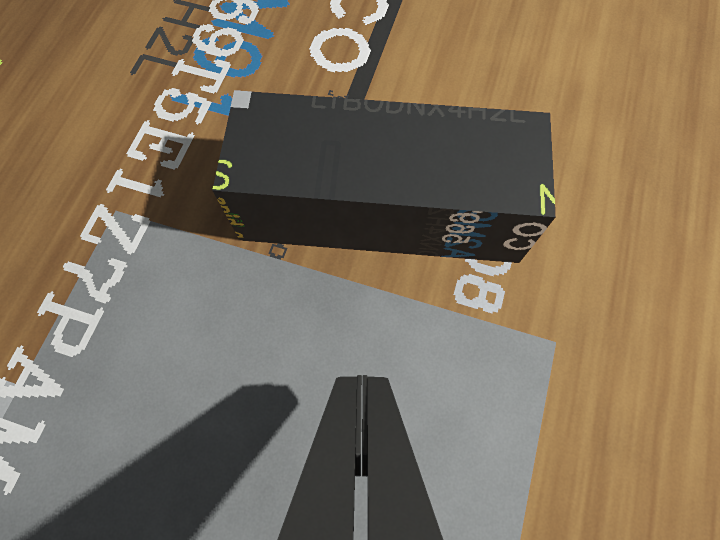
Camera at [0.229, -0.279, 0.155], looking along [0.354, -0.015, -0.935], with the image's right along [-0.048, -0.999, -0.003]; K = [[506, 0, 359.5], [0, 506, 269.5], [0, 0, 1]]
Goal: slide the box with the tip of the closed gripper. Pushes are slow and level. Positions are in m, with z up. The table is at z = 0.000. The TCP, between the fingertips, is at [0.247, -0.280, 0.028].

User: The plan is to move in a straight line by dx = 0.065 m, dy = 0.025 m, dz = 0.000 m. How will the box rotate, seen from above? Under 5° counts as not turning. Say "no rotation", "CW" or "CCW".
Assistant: CW
